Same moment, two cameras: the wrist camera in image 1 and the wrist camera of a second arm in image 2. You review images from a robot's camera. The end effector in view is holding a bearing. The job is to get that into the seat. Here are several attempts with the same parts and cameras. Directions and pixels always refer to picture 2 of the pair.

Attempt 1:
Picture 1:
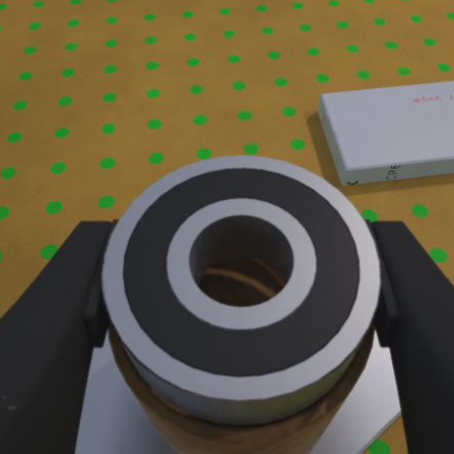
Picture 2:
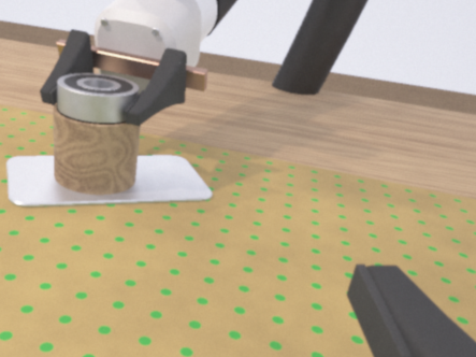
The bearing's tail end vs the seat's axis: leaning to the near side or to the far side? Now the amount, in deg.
0°
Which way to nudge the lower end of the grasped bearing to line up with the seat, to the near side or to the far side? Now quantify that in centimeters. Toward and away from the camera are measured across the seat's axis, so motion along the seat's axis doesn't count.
0.0 cm
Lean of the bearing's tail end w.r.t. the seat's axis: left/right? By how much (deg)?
0°
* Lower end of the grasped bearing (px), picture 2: (97, 109)
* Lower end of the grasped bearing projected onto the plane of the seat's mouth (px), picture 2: (97, 110)
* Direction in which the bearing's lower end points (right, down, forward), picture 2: [-0.11, 0.83, 0.55]
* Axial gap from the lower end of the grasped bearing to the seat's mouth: 0.1 cm

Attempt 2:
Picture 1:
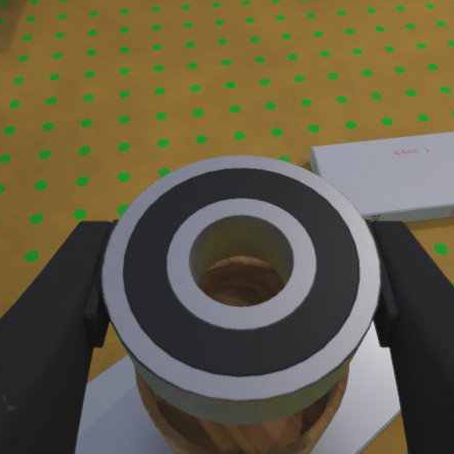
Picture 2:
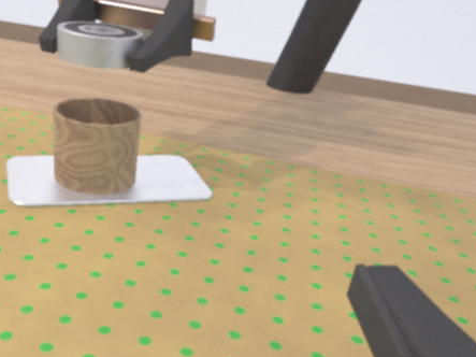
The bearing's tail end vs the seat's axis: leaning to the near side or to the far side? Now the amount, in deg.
0°
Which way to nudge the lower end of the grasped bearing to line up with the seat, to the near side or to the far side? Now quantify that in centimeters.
0.0 cm
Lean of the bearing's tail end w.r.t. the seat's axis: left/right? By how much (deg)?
0°
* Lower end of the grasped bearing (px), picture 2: (100, 58)
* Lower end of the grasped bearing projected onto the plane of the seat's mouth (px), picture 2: (98, 110)
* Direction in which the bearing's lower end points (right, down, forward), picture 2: [-0.11, 0.83, 0.55]
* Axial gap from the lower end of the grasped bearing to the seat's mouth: 2.9 cm

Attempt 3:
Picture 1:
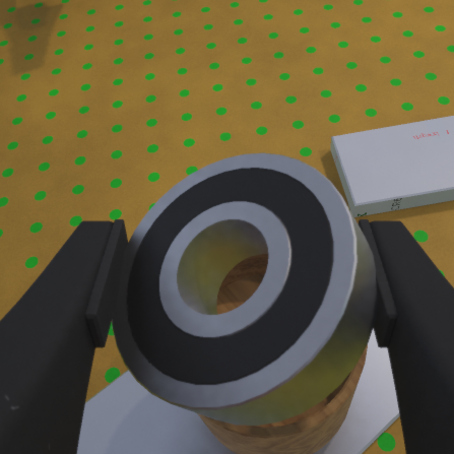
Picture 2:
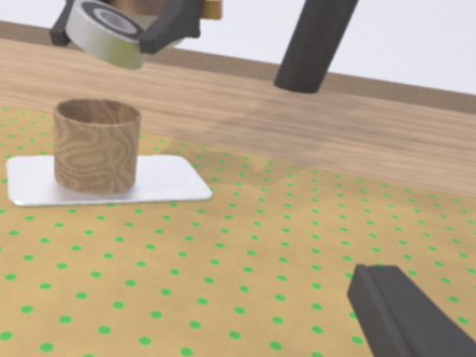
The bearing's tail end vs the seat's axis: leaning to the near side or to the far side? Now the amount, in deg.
8° to the near side
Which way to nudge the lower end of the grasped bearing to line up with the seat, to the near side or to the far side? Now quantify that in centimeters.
0.6 cm to the near side
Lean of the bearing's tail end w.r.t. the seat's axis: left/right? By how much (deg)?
19° right
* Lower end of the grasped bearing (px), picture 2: (105, 46)
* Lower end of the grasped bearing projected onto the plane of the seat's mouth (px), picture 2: (102, 108)
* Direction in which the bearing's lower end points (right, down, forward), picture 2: [-0.44, 0.69, 0.58]
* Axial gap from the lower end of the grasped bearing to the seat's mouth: 3.4 cm

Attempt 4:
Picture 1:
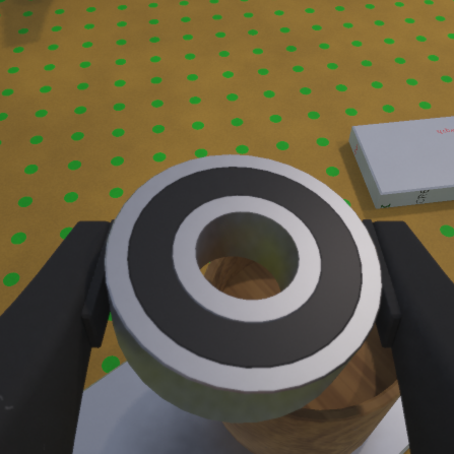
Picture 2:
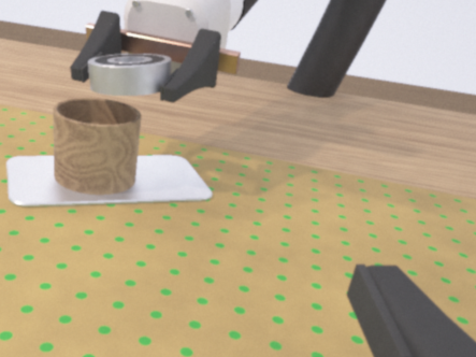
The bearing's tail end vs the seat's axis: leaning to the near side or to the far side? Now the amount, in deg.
3° to the far side
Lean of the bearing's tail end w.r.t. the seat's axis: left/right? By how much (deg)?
7° left
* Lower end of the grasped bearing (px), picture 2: (131, 86)
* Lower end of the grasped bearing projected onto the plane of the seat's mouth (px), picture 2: (129, 114)
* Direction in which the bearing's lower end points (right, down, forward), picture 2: [0.02, 0.86, 0.51]
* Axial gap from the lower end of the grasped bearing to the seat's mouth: 1.6 cm

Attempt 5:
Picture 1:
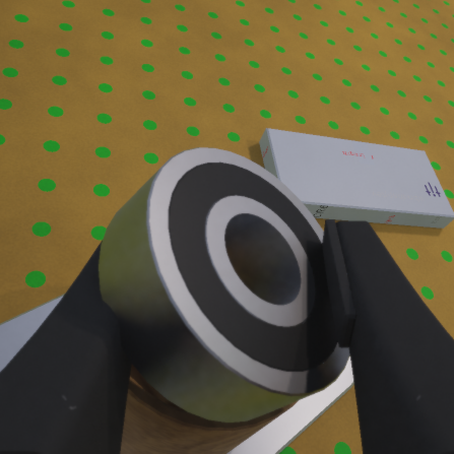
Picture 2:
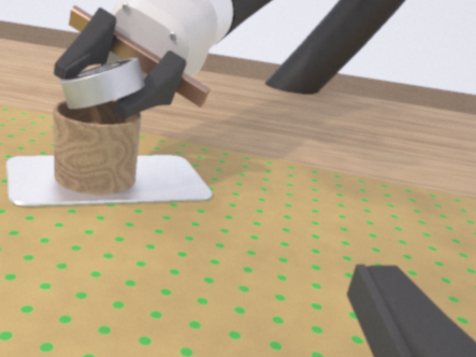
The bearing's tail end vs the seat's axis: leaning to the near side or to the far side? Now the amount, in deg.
8° to the far side
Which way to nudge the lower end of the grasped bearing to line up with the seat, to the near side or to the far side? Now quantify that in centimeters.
0.2 cm to the near side
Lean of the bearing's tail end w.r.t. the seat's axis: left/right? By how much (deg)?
21° left
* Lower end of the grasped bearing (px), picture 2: (106, 95)
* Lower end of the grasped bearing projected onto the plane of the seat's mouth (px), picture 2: (105, 110)
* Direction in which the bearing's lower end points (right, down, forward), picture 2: [0.26, 0.85, 0.46]
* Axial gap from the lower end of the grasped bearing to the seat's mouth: 0.9 cm

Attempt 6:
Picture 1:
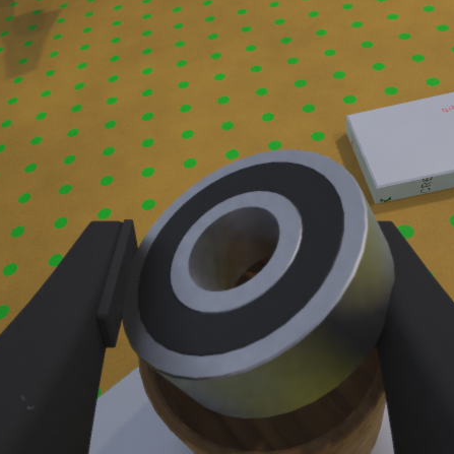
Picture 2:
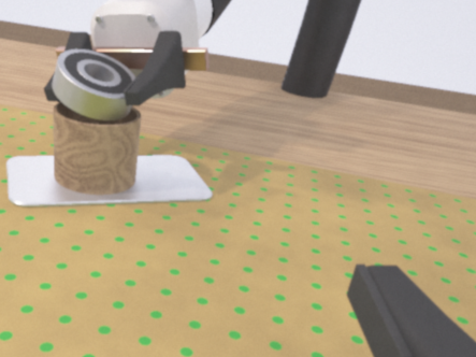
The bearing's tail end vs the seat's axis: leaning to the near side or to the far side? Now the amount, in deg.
15° to the near side
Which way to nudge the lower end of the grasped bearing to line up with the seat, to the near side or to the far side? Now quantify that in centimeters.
0.0 cm
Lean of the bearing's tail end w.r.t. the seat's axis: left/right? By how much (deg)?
13° right
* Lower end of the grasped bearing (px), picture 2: (92, 95)
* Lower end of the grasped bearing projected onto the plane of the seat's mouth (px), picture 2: (91, 110)
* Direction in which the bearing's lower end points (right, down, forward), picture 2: [-0.36, 0.63, 0.69]
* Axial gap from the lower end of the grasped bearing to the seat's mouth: 0.9 cm
